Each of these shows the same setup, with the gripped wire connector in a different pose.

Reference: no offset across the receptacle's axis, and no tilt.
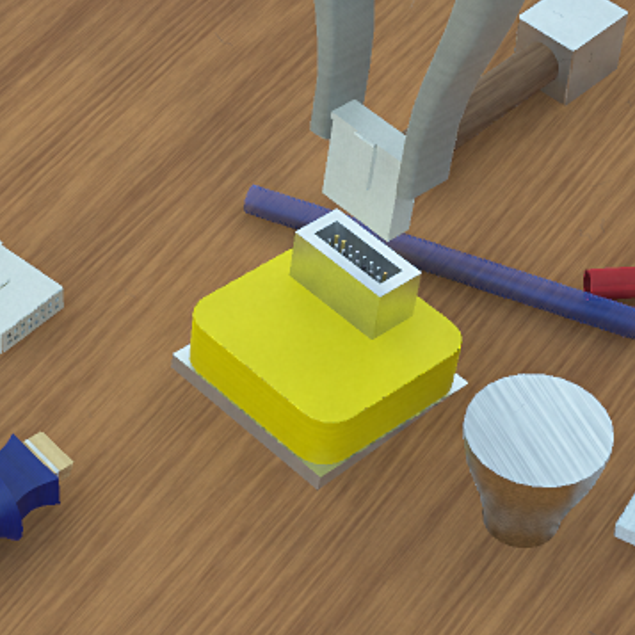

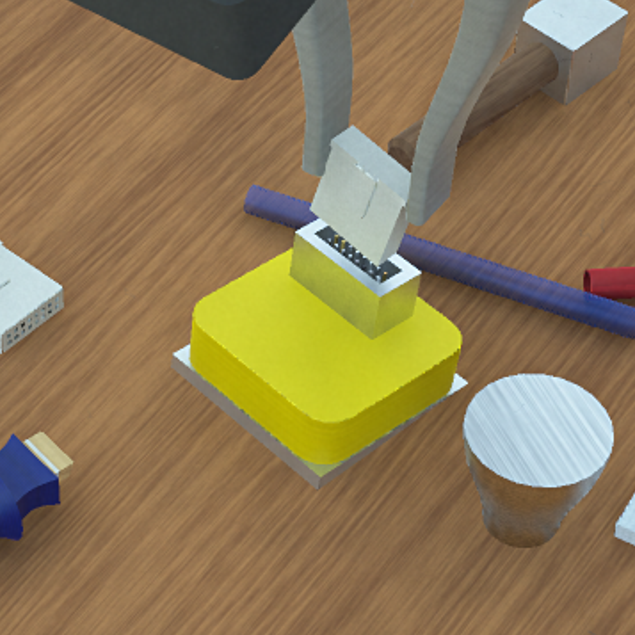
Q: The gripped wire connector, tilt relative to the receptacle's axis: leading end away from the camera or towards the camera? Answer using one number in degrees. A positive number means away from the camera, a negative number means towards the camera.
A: +6
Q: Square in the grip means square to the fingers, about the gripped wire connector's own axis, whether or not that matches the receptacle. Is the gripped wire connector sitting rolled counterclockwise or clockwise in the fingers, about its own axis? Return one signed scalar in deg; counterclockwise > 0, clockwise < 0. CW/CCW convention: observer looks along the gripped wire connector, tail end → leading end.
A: -8
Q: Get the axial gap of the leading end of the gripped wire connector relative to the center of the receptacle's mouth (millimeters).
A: 7.3

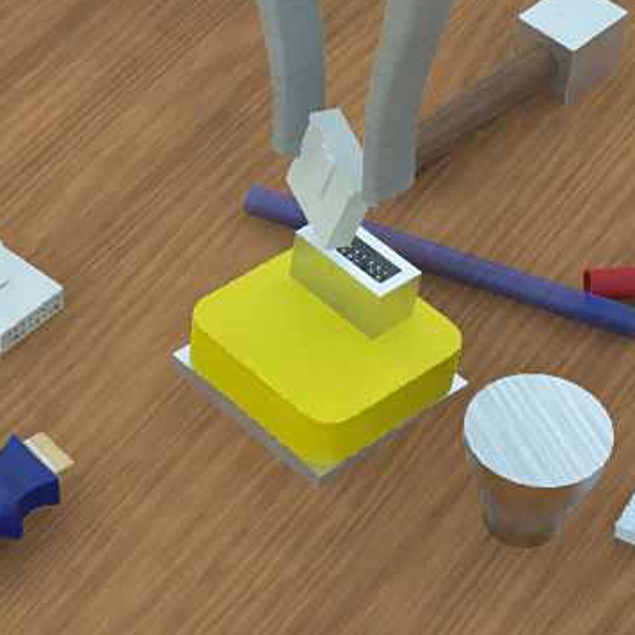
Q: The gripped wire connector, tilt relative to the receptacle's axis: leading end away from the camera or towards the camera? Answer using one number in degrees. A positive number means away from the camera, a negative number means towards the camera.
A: +10
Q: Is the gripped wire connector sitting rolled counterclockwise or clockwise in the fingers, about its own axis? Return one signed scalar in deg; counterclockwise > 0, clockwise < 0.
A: -16
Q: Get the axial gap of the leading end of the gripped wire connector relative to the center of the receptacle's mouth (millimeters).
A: 7.4

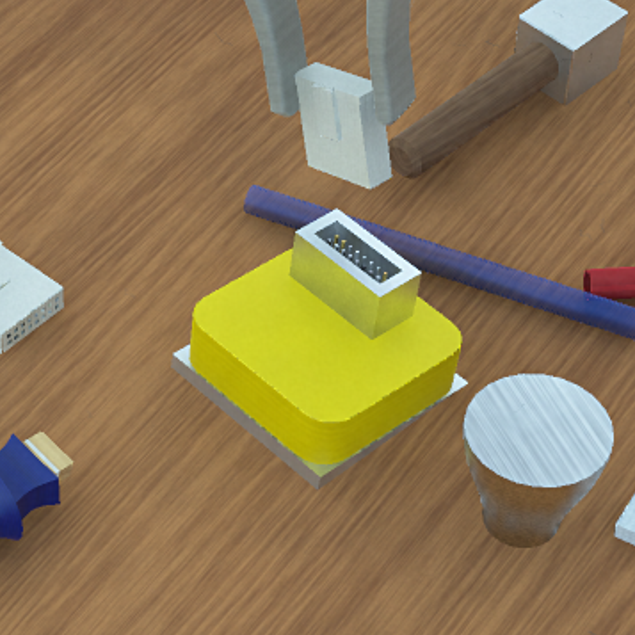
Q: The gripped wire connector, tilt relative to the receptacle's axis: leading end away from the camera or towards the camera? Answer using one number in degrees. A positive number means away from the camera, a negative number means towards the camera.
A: -11
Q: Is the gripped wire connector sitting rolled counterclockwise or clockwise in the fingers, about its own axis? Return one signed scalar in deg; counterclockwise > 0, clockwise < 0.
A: -22
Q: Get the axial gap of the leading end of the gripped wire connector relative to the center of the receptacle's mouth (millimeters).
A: 16.1
